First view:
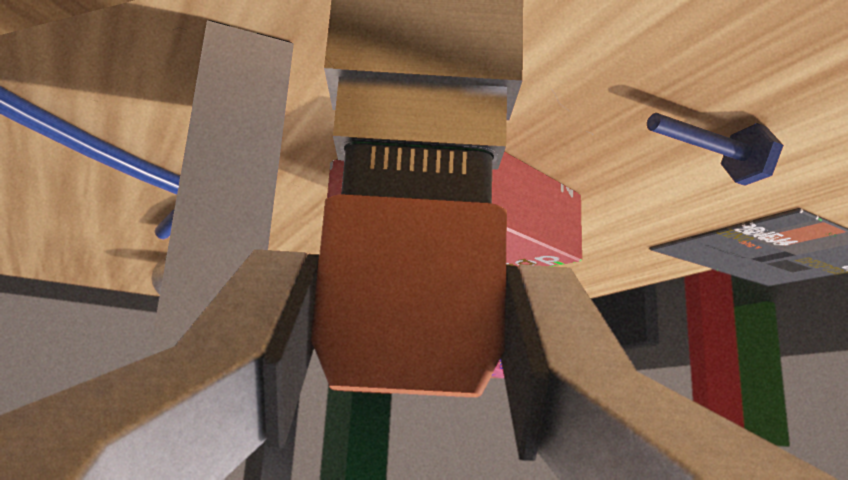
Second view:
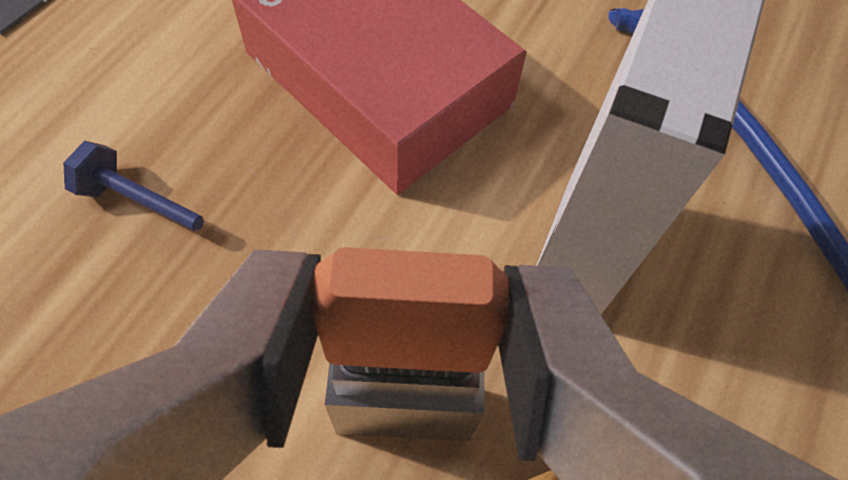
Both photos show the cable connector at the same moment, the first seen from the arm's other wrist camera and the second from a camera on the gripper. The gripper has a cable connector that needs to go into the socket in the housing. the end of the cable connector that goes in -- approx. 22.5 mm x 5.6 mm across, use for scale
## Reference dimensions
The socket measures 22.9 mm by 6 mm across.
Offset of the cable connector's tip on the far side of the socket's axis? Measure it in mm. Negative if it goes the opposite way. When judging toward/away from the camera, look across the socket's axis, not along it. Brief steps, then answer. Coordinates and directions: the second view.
The second view: tip at [407, 359], socket at [407, 360]
The first view: tip at [419, 154], socket at [419, 153]
Let g be the gap along the axis, d the offset away from the second view's camera, and s the offset to the right in the second view
s ≈ 0.0 mm
In the second view it looks 0.1 mm out along the axis: 0.3 g + 0.95 d = 0.1
In the first view it looks 0.1 mm out along the axis: 0.91 g + 0.42 d = 0.1
Solving: g = 0.1 mm, d = 0.1 mm
Final answer: 0.1
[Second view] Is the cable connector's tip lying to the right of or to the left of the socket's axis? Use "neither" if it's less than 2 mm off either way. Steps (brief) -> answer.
Tip at [407, 359], socket at [407, 360]
Gap along the axis ≈ 0.2 mm
Pushed straight in, it lands at [407, 360]
Its miss has a component of 0.2 px left
Scale that way ≈ 5.72 px/mm
Offset = 0.2 / 5.72 = 0.0 mm
Final answer: neither
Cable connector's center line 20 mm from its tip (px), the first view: [411, 281]
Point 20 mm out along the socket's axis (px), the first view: [411, 280]
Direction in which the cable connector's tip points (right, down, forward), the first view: [0.05, -0.96, 0.29]
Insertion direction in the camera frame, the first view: [0.05, -0.96, 0.29]
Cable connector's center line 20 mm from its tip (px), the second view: [409, 319]
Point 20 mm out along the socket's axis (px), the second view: [409, 319]
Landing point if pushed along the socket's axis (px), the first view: [419, 153]
